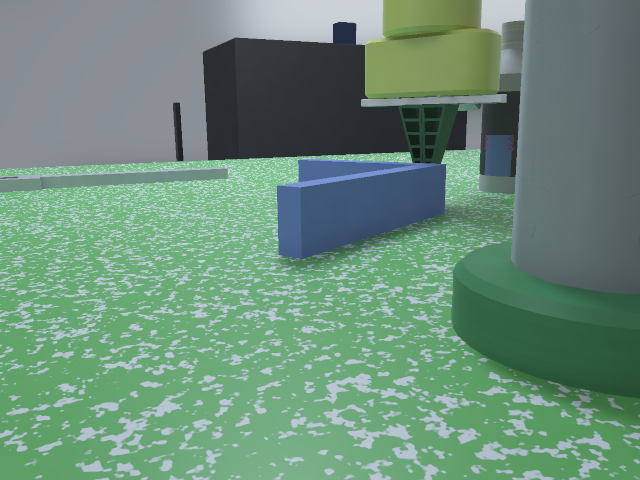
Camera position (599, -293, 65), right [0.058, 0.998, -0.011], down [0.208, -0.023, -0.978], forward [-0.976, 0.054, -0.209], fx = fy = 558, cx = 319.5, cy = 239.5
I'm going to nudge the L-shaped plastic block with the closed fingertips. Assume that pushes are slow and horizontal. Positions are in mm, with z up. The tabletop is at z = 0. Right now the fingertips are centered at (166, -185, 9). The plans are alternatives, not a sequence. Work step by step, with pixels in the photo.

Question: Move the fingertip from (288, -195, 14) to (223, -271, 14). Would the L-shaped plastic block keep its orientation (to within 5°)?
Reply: Center of mass: (368, 194)
Path: (461, 209) to (322, 196)
Looking along the push, its line passes 10 mm left of the center of mass.
Pushing on the left turns it clockwise.
Answer: No.

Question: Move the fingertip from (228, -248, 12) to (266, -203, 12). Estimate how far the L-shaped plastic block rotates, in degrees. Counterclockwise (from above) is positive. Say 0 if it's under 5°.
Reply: Center of mass: (368, 194)
Path: (355, 200) to (436, 207)
Looking along the push, its line passes 1 mm left of the center of mass.
That leaves almost no lever to turn it.
Answer: 0

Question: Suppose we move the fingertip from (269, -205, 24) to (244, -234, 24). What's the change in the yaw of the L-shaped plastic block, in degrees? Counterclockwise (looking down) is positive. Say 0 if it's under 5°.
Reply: Center of mass: (368, 194)
Path: (435, 188) to (380, 184)
Looking along the push, its line passes 2 mm left of the center of mass.
That leaves almost no lever to turn it.
Answer: 0

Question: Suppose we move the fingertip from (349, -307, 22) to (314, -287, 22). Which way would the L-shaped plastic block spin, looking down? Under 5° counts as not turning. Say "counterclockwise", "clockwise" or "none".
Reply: Center of mass: (368, 194)
Path: (258, 218) to (300, 206)
Looking along the push, its line passes 1 mm left of the center of mass.
That leaves almost no lever to turn it.
Answer: none
